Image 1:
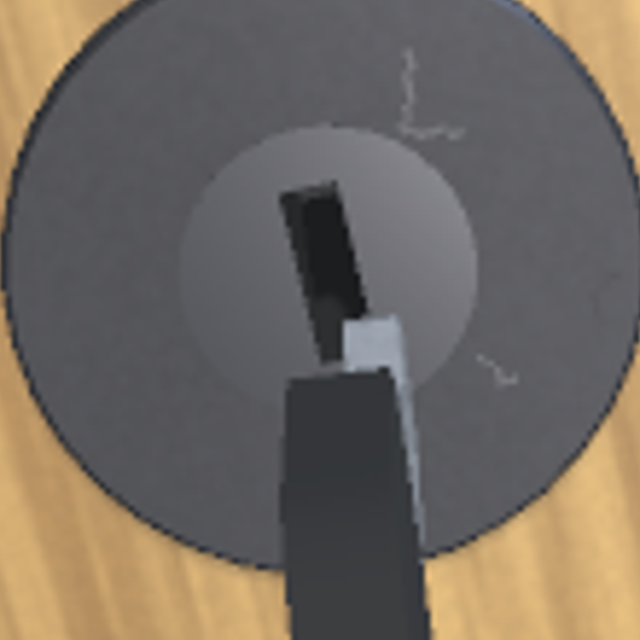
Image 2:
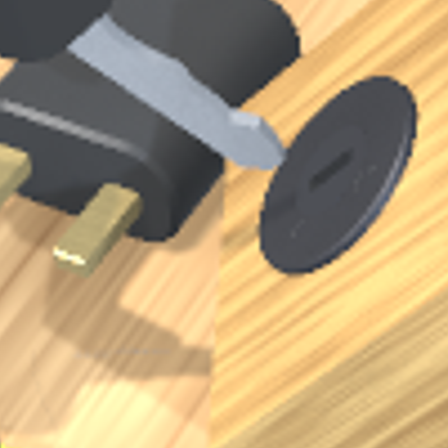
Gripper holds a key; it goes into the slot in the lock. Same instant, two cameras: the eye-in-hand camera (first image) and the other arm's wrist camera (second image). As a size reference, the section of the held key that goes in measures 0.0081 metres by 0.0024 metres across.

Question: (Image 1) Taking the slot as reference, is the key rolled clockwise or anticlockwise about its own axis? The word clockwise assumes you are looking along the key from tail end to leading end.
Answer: Clockwise
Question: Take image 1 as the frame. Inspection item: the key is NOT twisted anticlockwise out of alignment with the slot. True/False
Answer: True
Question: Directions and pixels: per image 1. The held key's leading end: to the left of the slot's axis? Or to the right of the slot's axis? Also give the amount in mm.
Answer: 1.7 mm right
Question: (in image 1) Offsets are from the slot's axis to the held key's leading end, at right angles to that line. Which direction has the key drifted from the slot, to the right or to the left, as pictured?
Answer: It has drifted to the right.
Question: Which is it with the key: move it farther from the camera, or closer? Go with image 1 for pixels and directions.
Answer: Move it closer to the camera, 2.0 mm.
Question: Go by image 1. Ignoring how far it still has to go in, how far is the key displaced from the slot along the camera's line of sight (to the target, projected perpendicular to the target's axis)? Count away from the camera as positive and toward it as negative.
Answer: +2.0 mm
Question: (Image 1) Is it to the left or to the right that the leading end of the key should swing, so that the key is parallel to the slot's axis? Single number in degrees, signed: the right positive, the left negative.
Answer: -3
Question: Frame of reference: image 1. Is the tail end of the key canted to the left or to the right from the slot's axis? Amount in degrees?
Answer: 3° left
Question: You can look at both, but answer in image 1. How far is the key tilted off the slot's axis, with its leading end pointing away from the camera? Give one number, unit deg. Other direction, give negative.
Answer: -1
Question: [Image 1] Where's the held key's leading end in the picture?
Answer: (378, 352)
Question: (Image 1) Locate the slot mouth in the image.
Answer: (328, 273)
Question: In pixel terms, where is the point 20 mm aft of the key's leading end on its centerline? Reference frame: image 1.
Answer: (382, 506)
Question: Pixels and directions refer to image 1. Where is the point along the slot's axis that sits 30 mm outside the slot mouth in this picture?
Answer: (358, 472)
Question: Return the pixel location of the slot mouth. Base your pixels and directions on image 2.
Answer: (330, 170)
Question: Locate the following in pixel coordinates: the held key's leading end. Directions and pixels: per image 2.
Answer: (279, 159)
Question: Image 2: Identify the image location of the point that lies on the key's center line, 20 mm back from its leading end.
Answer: (164, 79)
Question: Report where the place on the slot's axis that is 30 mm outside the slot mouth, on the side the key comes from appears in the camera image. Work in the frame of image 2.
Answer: (161, 56)
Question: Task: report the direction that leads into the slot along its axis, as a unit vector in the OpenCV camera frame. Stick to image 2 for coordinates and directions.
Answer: [0.72, 0.48, 0.51]
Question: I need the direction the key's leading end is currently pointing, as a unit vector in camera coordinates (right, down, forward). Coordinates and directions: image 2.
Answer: [0.73, 0.50, 0.47]
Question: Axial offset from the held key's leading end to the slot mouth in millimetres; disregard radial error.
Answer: 7.5 mm
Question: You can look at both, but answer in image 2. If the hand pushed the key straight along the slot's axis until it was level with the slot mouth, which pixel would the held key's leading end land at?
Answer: (319, 186)
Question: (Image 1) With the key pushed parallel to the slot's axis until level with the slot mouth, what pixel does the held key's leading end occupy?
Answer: (370, 308)
